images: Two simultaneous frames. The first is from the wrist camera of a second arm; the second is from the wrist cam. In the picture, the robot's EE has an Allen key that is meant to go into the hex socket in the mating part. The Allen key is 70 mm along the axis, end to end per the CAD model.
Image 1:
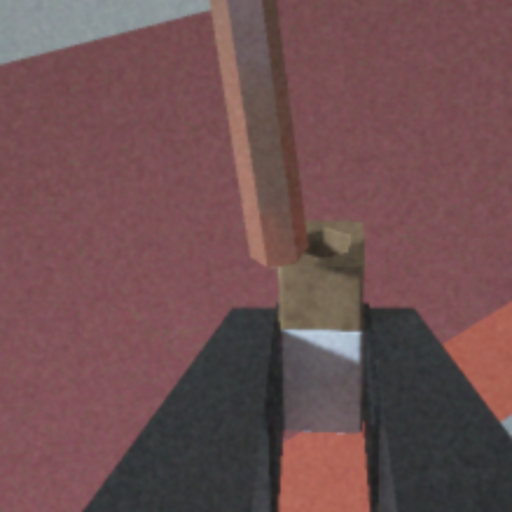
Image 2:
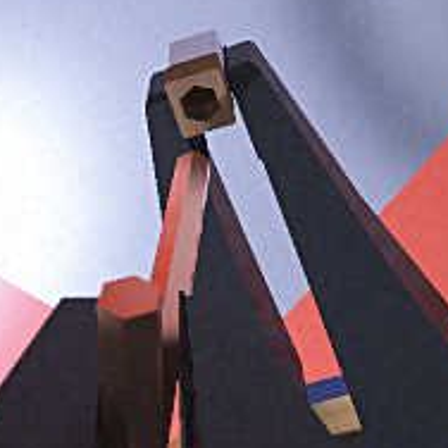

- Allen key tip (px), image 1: (280, 254)
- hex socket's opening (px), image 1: (322, 242)
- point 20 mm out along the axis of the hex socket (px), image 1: (321, 87)
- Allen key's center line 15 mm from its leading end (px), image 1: (261, 129)
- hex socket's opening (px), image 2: (200, 103)
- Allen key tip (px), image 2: (193, 165)
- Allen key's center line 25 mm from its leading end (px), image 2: (178, 247)
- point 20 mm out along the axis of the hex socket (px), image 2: (200, 151)
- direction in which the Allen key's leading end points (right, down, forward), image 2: [0.18, -0.40, 0.90]
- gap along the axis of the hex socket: 4 mm
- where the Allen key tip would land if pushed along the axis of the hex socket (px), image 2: (193, 156)
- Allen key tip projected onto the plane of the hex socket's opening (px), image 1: (280, 283)

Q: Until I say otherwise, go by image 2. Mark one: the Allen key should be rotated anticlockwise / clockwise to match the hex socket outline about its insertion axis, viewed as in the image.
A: anticlockwise

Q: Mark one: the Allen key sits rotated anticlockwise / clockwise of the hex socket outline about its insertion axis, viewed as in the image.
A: clockwise

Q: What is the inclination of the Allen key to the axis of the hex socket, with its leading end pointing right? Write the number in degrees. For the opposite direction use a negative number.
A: 4.9

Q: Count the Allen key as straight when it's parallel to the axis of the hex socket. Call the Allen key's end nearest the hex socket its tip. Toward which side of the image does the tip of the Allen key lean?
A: Right

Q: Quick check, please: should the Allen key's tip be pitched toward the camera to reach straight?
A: No

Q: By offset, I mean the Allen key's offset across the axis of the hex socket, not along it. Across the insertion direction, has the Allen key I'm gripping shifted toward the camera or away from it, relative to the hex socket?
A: It has shifted away from the camera.

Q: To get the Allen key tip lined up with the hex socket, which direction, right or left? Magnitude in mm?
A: right, 1 mm

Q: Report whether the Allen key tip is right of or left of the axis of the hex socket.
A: left
